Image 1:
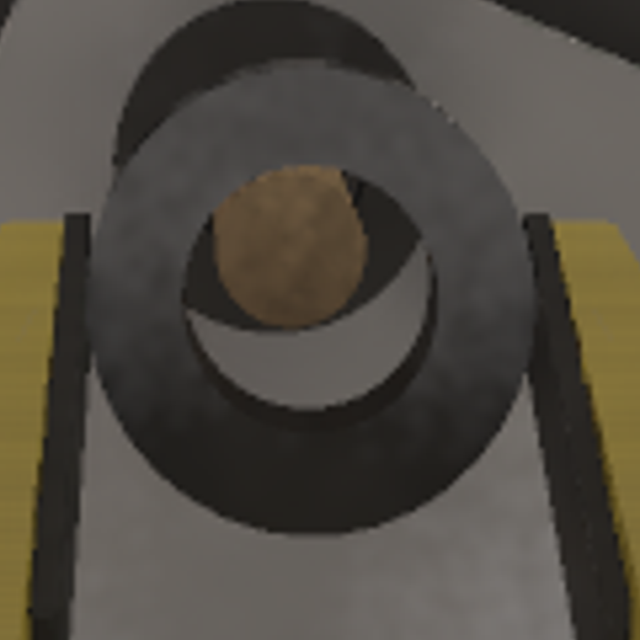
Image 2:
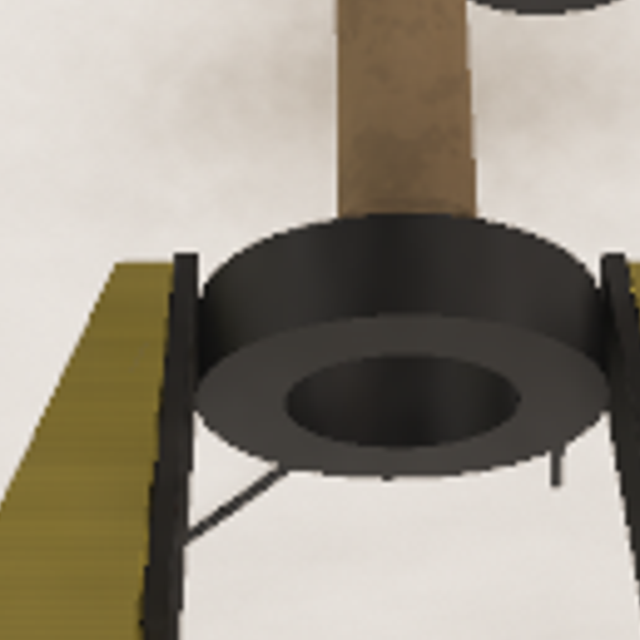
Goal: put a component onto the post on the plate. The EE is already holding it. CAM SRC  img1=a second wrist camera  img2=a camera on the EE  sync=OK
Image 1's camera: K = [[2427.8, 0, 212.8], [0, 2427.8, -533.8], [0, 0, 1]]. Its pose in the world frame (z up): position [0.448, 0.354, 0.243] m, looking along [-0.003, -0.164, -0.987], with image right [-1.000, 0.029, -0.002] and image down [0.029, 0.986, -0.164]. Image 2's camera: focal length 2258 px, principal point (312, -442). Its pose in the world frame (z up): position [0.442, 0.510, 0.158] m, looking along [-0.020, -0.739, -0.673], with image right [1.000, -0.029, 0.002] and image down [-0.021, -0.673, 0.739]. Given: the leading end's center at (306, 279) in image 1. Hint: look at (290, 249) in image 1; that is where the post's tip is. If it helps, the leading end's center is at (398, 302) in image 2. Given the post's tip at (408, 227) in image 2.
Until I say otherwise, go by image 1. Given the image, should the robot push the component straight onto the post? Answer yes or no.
Yes. It's lined up and straight, so slide it straight on.

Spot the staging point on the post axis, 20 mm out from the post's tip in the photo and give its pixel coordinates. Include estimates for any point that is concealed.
(302, 309)

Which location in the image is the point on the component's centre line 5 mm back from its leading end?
(309, 294)

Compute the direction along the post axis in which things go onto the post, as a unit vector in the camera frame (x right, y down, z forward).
[0.00, 0.16, 0.99]

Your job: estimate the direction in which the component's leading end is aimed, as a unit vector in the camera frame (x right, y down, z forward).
[0.01, 0.16, 0.99]

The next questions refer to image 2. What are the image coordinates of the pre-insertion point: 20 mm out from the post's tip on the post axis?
(418, 556)

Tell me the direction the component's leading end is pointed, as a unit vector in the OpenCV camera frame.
[-0.01, -0.74, 0.67]

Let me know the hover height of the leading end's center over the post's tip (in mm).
5.3

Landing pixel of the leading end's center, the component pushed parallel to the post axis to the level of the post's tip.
(396, 221)

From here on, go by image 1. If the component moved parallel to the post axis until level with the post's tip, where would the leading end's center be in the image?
(303, 264)

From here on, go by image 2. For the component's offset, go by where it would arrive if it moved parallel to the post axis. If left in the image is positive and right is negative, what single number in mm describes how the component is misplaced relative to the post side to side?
+0.7 mm

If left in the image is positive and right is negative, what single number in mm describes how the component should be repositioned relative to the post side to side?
-0.7 mm
